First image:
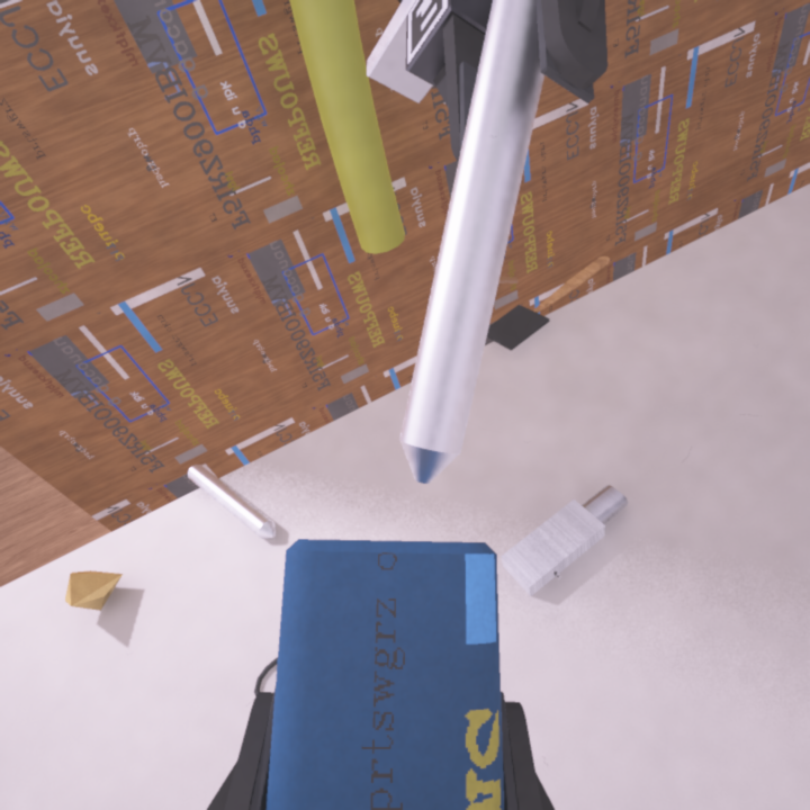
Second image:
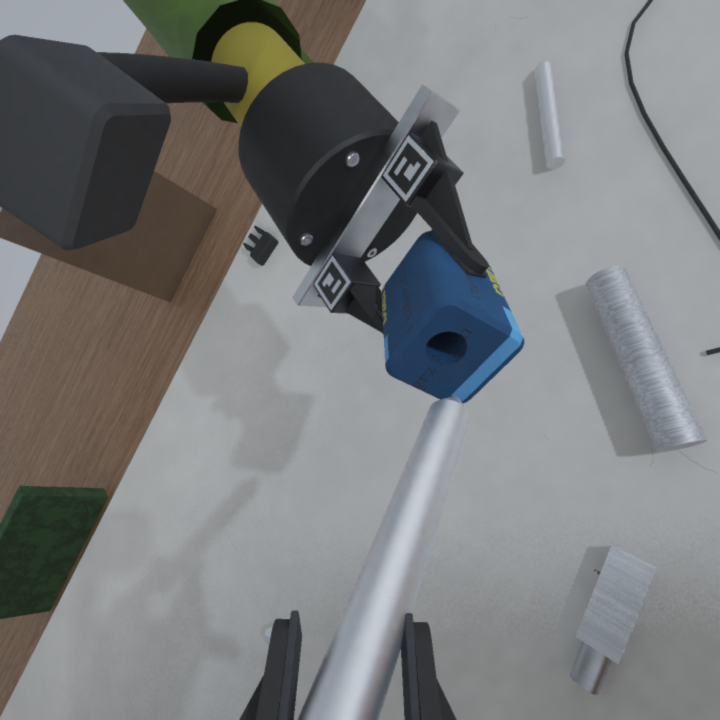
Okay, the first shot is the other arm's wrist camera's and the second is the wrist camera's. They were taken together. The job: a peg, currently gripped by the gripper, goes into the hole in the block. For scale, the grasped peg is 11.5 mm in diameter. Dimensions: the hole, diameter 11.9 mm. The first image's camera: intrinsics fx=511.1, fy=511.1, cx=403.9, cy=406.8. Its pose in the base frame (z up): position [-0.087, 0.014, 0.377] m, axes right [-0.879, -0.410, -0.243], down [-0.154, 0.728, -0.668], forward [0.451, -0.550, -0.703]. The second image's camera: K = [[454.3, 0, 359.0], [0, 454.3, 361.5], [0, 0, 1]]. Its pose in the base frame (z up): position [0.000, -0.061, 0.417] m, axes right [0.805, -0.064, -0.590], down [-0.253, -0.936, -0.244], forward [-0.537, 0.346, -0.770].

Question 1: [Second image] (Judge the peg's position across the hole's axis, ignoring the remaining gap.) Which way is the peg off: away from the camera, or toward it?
away
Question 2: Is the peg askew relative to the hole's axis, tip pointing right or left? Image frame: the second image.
Right
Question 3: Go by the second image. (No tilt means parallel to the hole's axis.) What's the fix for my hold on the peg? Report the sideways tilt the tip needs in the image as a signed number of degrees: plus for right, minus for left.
-21°
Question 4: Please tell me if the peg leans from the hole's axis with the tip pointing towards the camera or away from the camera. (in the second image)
Away
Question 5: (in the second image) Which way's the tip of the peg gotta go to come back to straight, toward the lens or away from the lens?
Toward
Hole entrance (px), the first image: (380, 540)
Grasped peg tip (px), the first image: (422, 481)
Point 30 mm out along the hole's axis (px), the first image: (385, 370)
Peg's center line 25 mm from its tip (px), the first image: (451, 348)
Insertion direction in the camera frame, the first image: [-0.02, 0.97, -0.26]
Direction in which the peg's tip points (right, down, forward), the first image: [-0.21, 0.98, 0.07]
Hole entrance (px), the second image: (446, 348)
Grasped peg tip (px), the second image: (455, 399)
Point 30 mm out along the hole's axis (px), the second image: (463, 425)
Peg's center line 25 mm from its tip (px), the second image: (431, 465)
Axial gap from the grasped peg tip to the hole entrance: 11 mm
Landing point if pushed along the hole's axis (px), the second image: (449, 375)
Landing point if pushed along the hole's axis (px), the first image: (421, 541)
